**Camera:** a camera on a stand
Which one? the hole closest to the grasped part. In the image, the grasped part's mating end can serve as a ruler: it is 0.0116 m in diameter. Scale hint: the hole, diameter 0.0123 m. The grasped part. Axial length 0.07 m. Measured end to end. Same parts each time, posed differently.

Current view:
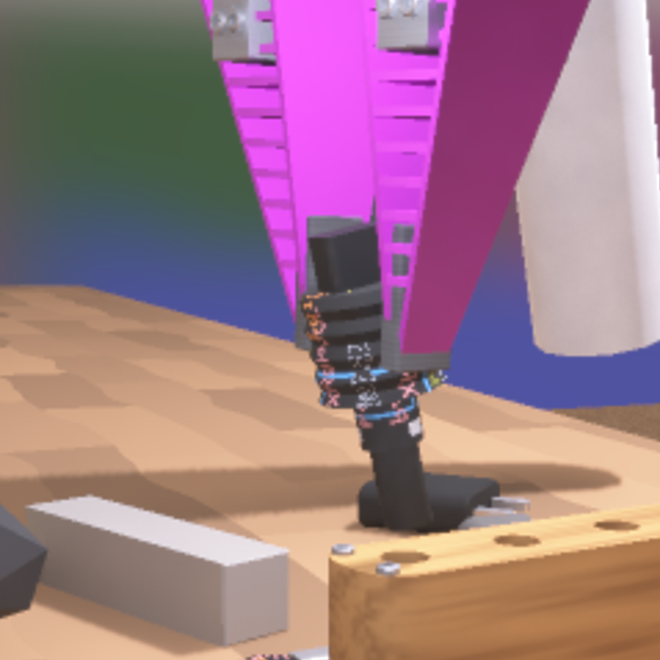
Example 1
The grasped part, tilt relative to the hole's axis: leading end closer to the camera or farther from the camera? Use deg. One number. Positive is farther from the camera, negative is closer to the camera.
5
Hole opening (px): (404, 556)

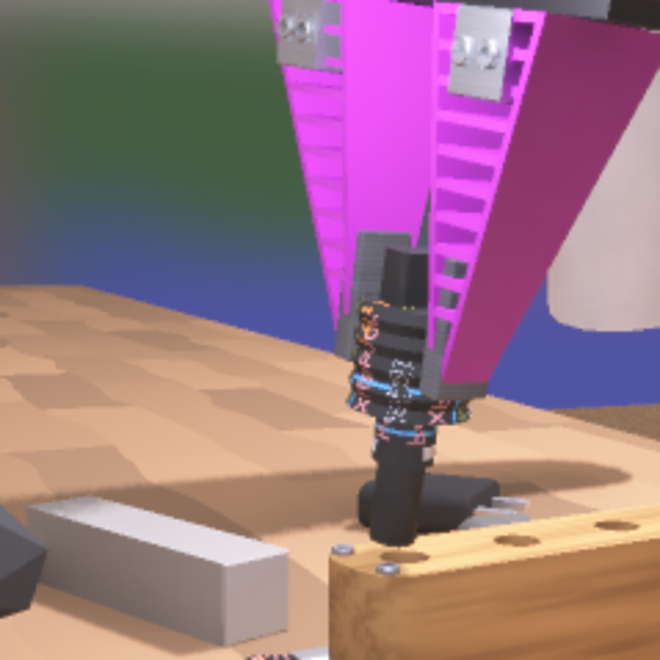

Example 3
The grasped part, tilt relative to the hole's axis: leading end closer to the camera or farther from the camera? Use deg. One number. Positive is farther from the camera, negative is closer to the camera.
5
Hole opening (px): (404, 556)

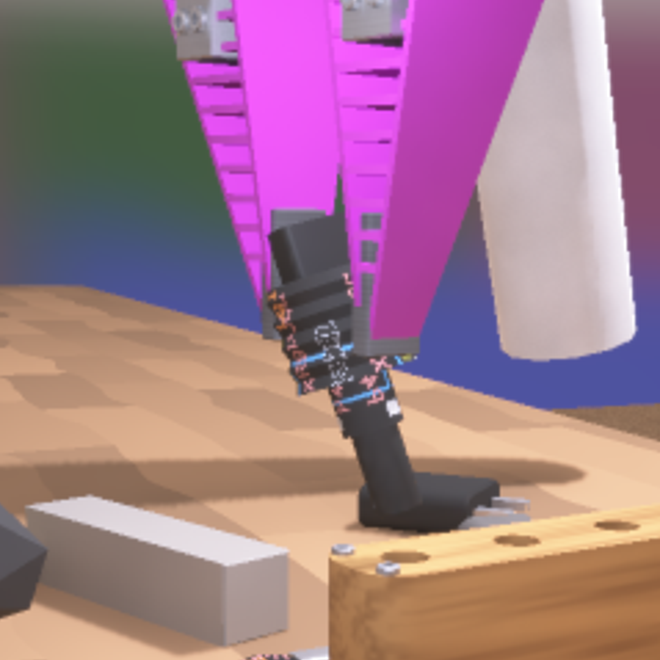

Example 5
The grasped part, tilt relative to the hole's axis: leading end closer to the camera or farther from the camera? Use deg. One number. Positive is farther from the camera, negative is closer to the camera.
-5
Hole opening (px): (404, 556)

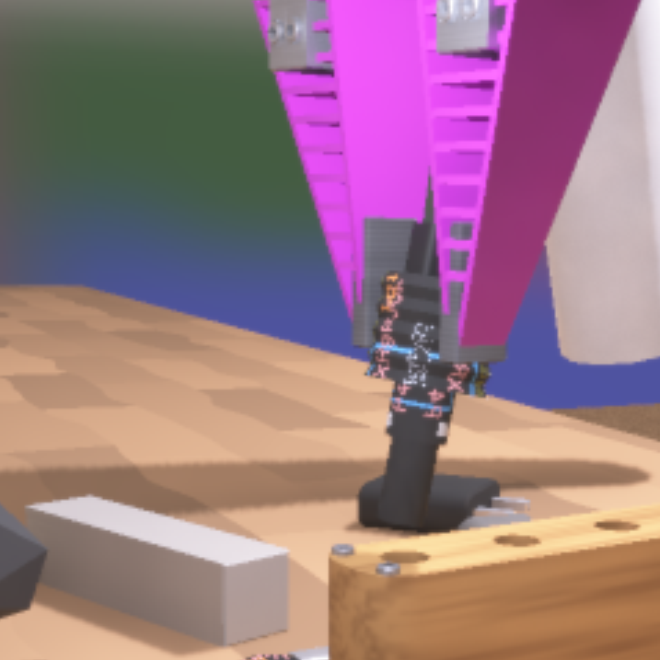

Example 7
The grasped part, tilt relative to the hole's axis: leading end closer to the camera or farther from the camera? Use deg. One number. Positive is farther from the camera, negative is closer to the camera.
-7
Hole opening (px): (404, 556)

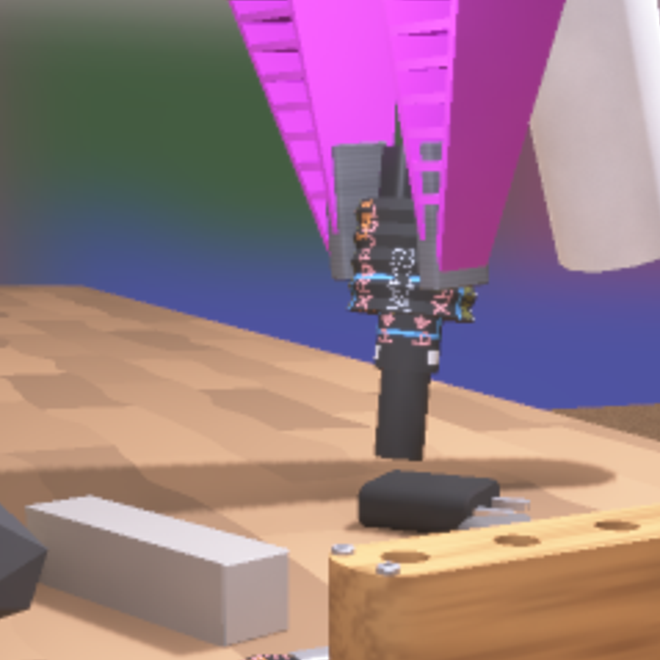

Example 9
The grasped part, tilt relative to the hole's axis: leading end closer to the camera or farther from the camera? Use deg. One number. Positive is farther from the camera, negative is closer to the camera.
-8
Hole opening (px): (404, 556)

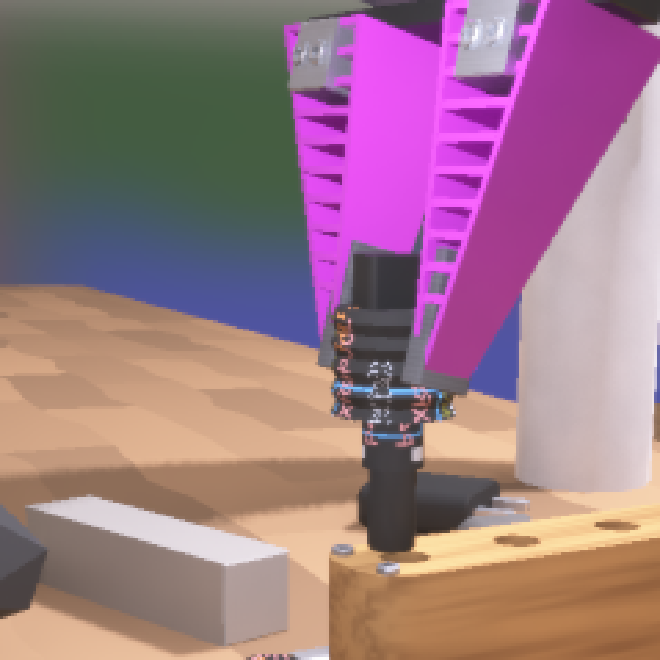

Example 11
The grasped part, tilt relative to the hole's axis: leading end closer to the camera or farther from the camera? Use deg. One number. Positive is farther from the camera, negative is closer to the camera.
1
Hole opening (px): (404, 556)

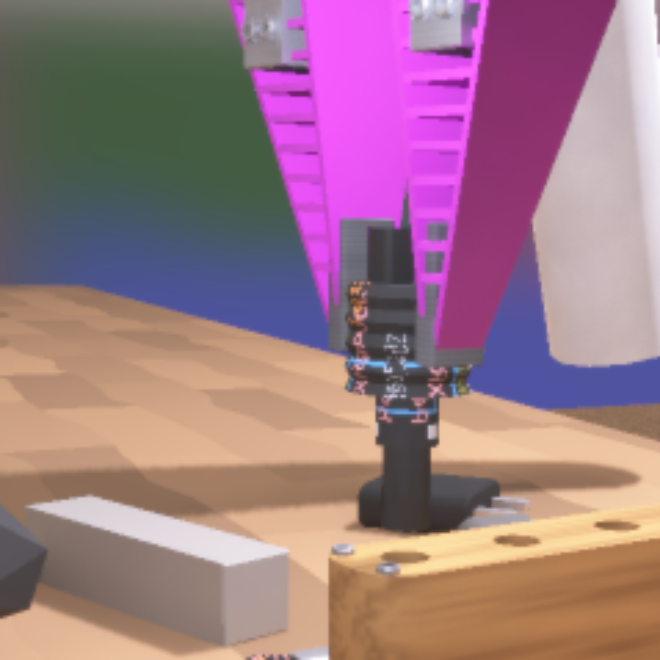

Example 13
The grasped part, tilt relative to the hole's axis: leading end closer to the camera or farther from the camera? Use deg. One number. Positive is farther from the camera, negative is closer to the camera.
0
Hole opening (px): (404, 556)

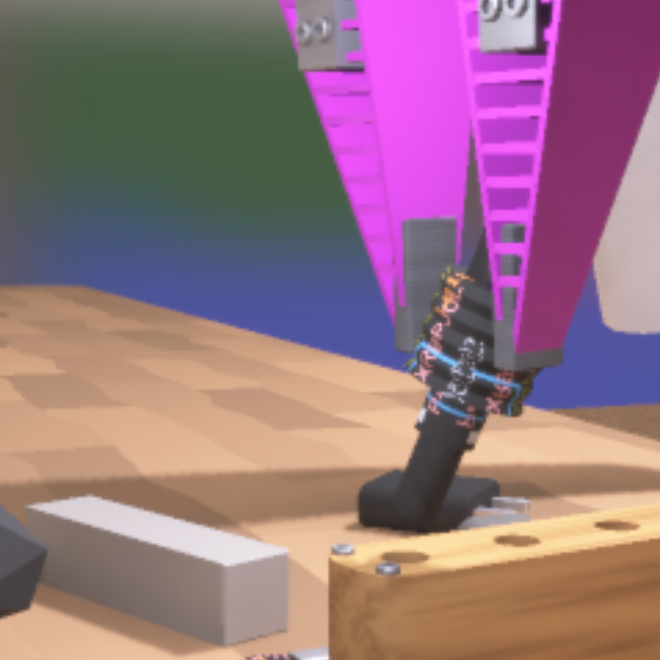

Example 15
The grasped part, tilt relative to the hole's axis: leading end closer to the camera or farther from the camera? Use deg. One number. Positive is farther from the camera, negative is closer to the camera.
7
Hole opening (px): (404, 556)
